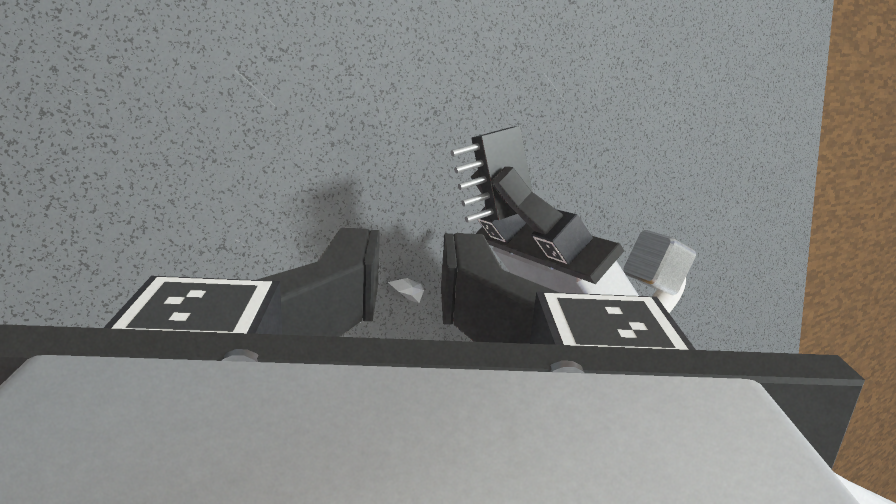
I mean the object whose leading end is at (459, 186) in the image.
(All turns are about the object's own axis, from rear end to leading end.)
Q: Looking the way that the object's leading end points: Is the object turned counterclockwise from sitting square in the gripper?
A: no
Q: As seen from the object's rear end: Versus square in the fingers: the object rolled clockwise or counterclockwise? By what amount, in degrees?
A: 6.7° clockwise
